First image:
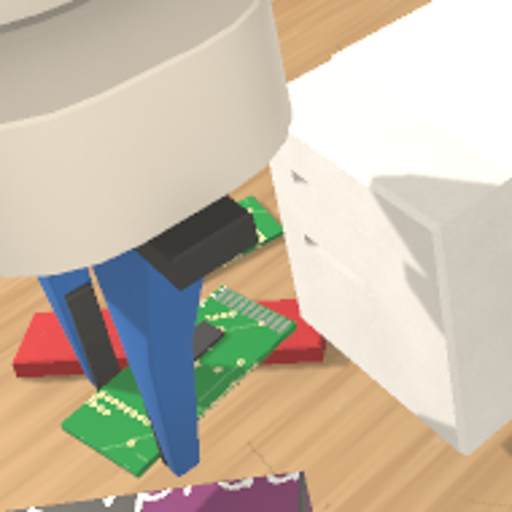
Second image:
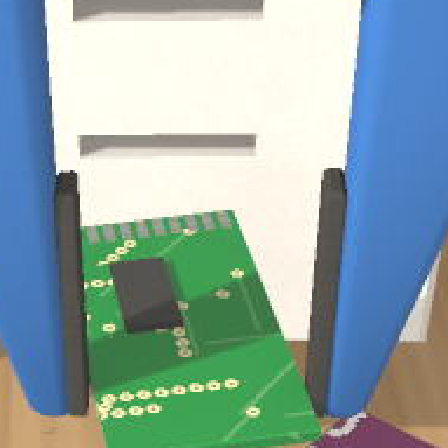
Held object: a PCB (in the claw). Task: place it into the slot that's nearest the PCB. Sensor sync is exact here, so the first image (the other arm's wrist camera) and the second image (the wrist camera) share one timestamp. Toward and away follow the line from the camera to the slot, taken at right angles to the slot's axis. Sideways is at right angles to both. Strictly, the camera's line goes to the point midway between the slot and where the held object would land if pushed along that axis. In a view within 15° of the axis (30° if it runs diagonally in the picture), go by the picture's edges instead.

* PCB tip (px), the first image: (259, 305)
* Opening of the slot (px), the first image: (336, 263)
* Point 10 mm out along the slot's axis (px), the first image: (298, 288)
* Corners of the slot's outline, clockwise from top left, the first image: (303, 233), (368, 283), (369, 294), (306, 244)
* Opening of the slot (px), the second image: (167, 145)
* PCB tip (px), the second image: (145, 224)
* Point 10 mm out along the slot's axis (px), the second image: (165, 186)
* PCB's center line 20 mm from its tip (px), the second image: (175, 319)
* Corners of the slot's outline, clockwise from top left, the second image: (78, 135), (256, 134), (255, 156), (79, 157)
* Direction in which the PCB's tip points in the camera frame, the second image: [-0.13, -0.70, 0.70]
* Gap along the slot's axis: 18.4 mm
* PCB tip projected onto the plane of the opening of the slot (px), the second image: (150, 146)
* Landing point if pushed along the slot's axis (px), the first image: (330, 259)
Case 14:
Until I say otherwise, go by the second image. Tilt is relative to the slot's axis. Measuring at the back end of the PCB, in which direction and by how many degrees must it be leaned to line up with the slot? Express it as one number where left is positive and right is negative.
+12°
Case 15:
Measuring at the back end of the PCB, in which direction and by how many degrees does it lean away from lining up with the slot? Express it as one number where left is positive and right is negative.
-12°
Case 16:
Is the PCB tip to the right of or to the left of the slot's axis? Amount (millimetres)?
2.2 mm left
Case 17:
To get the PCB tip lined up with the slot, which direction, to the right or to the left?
Right
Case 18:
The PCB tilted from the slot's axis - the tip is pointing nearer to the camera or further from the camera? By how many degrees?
1 degree further
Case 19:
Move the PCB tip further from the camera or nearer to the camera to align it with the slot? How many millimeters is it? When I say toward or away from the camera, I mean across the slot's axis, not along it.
0.3 mm nearer
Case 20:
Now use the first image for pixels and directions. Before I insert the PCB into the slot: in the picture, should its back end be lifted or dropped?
Lifted
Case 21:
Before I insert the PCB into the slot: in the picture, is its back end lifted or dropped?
Dropped
